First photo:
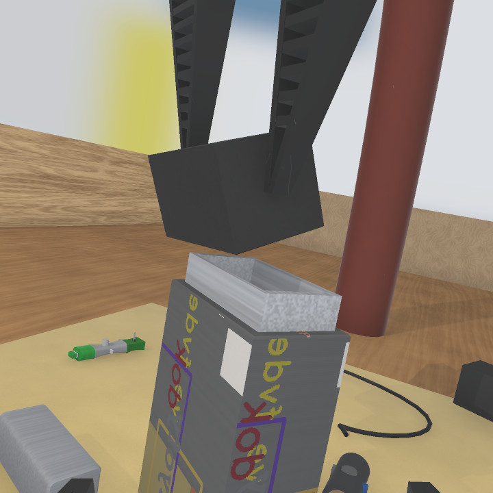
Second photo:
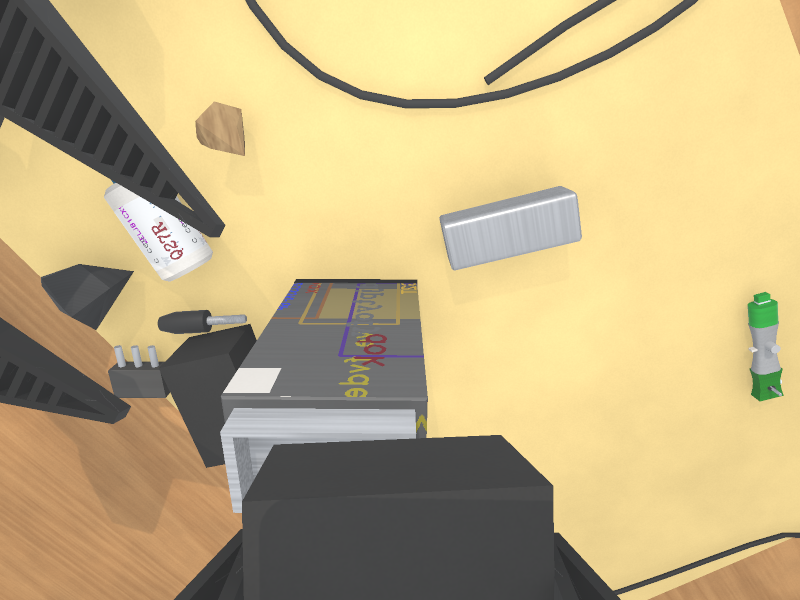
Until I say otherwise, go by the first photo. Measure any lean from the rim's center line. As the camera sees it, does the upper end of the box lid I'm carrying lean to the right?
No

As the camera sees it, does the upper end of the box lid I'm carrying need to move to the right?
Yes

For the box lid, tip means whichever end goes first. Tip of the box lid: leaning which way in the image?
Right

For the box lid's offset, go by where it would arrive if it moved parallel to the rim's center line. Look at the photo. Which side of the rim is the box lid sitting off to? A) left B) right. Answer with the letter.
A

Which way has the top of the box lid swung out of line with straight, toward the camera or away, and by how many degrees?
Toward the camera, 7°

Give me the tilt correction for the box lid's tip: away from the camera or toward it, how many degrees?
Toward the camera, 7°

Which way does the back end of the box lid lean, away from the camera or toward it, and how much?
Toward the camera, 7 degrees.

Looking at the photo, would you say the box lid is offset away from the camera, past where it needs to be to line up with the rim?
Yes

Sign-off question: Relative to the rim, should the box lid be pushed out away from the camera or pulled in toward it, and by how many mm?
In toward the camera, 15.5 mm

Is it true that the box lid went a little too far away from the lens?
Yes
